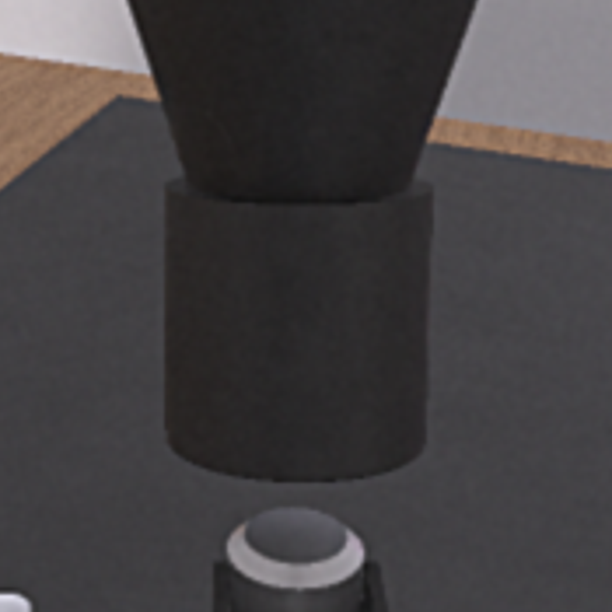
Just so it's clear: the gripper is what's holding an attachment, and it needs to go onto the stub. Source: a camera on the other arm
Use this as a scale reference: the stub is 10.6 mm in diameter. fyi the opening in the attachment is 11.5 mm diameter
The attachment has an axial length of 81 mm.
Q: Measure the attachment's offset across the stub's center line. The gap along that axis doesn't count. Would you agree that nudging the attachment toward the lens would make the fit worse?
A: No
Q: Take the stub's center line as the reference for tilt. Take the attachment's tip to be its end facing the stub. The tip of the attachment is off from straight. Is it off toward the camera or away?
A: toward
